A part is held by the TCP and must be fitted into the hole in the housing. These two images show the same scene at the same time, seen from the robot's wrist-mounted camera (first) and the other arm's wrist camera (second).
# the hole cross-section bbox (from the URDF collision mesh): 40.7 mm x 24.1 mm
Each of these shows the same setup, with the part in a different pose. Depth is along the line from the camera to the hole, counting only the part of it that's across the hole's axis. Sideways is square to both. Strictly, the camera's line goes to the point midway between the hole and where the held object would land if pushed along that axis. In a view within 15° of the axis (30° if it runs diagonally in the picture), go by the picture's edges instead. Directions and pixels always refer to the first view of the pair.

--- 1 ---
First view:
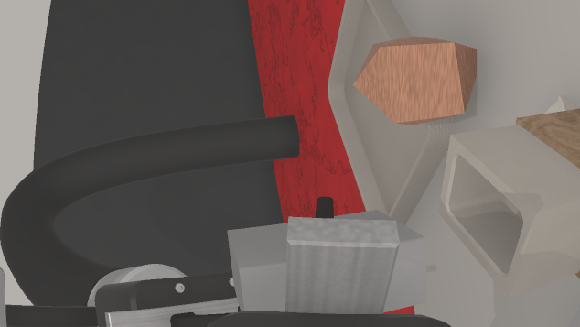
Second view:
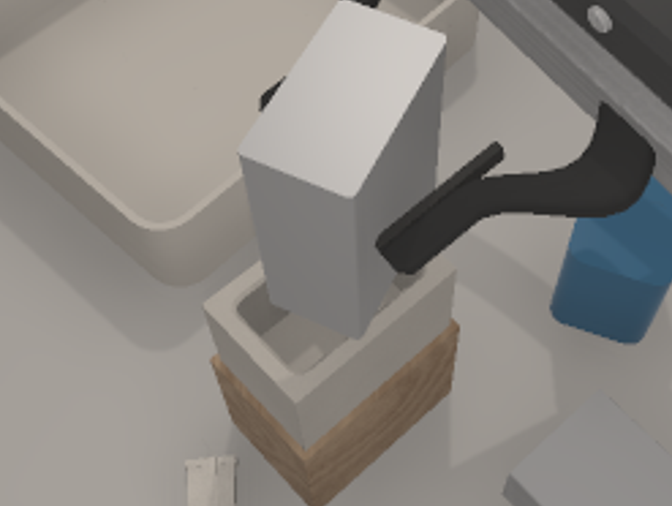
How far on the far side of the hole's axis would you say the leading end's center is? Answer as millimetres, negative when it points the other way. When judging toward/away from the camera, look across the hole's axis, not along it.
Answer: 5.9
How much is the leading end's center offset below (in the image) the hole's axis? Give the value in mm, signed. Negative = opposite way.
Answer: 7.0
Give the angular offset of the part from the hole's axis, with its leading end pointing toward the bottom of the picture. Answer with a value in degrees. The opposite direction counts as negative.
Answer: 0.0
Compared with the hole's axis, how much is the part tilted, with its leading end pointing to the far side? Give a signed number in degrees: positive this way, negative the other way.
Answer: 0.0
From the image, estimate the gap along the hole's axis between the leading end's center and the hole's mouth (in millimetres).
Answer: 28.6

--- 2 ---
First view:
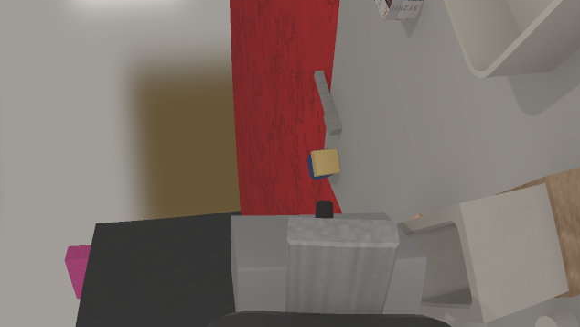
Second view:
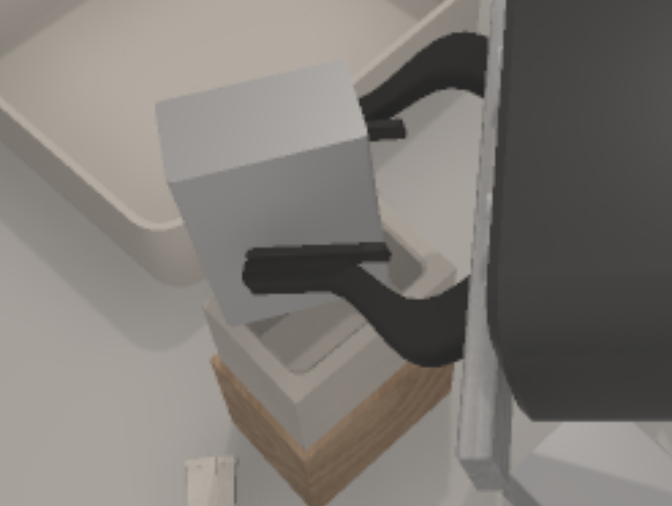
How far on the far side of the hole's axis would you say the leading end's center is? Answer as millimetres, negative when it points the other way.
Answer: 4.6
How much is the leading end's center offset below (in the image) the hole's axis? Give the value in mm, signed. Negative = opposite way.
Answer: -4.4
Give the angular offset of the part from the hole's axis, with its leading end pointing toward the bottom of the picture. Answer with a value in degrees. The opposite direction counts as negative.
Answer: 6.6
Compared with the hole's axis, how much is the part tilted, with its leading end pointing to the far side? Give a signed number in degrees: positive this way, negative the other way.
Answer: -0.2
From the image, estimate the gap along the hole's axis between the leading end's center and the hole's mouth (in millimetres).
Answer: 8.4

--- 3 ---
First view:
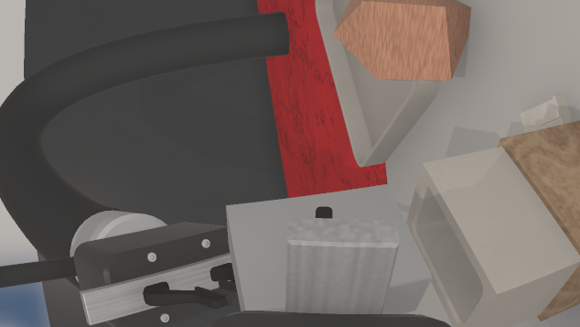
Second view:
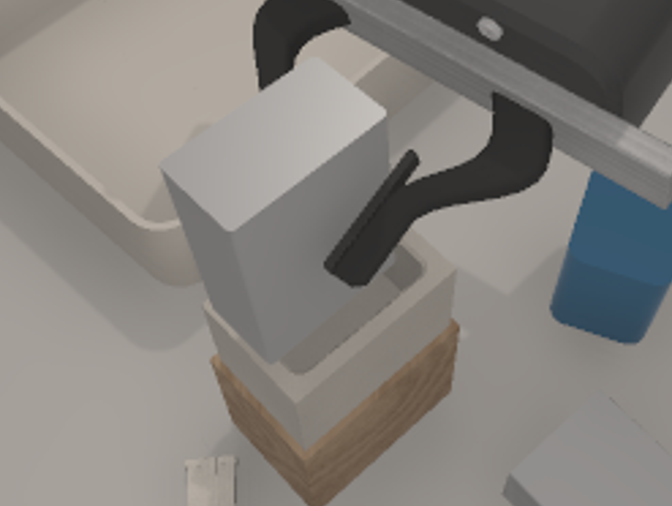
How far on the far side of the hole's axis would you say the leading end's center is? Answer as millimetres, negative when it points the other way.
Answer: 4.1
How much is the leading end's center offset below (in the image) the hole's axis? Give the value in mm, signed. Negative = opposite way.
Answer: -6.2
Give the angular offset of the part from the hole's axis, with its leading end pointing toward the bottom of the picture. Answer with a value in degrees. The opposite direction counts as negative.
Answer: 1.7
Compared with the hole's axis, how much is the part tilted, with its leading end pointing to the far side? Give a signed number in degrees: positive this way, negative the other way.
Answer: 2.5
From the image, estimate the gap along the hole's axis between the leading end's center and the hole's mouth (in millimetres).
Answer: 11.8

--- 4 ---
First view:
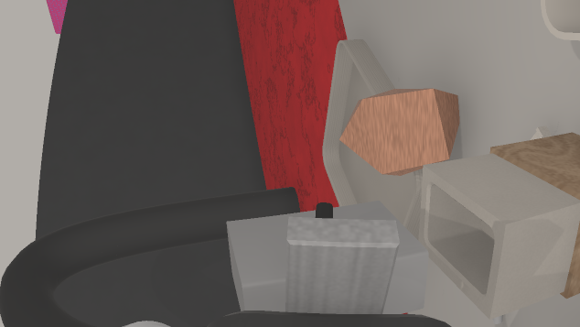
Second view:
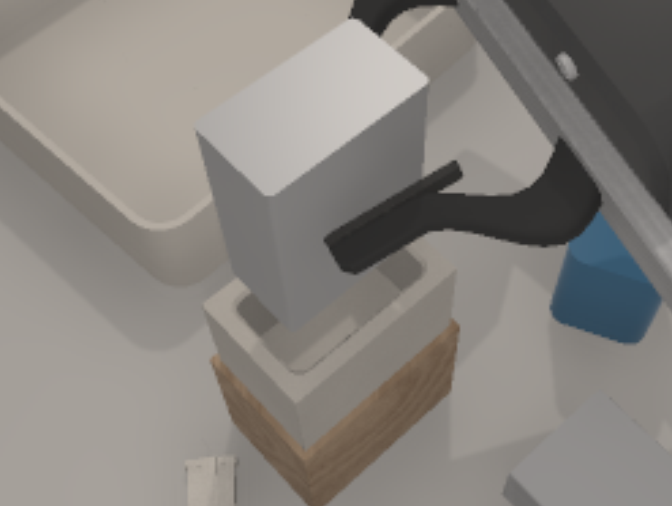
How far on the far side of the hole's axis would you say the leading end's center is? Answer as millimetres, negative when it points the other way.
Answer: 1.4
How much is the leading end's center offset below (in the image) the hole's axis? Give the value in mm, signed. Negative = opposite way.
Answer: 0.5
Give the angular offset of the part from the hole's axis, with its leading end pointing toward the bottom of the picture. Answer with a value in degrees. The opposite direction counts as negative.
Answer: -0.2
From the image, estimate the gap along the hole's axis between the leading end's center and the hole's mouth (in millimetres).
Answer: 19.8

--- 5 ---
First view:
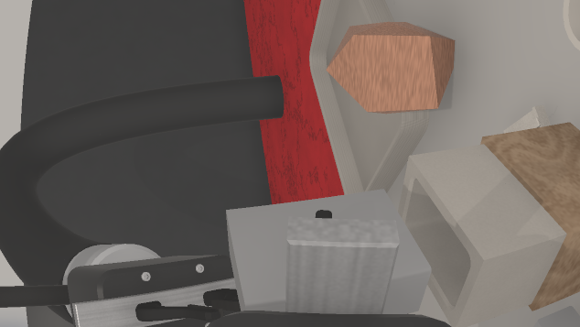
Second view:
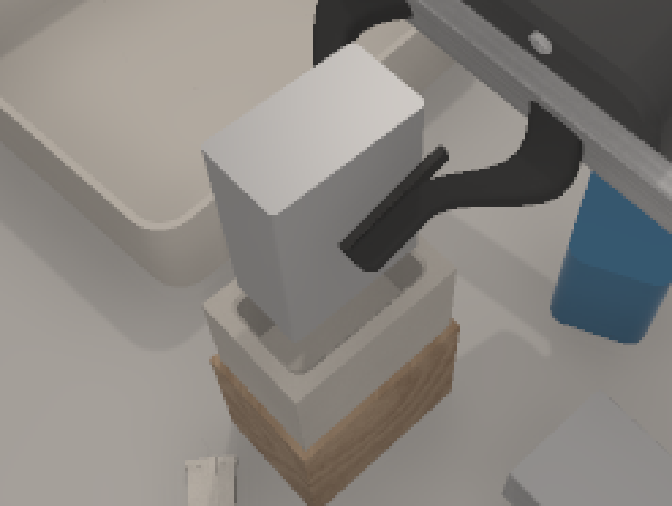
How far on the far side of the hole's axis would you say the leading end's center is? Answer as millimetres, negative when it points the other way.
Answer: 0.0
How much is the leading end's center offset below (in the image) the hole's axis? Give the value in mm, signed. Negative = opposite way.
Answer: 0.0
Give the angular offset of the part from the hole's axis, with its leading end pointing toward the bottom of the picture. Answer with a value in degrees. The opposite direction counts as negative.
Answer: 0.0
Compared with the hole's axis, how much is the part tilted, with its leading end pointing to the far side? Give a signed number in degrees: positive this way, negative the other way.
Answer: 0.0
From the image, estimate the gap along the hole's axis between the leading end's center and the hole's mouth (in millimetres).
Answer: 11.4

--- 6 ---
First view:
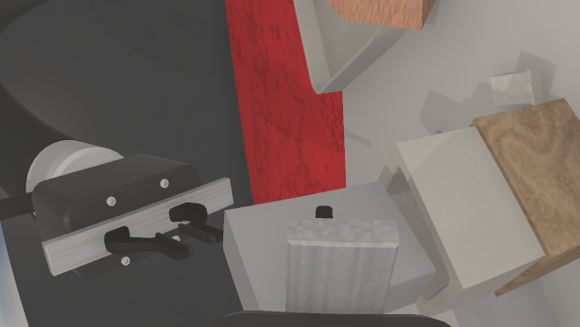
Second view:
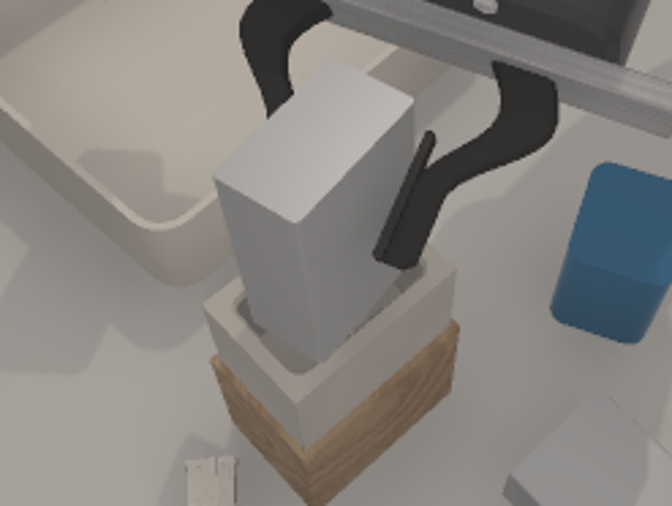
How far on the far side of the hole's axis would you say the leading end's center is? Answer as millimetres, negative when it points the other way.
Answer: 2.3
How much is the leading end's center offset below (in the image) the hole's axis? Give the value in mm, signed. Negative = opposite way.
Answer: 0.7
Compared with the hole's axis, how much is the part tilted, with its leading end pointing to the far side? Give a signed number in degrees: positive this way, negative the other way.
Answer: 5.7
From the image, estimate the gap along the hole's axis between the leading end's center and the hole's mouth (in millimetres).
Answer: 4.1
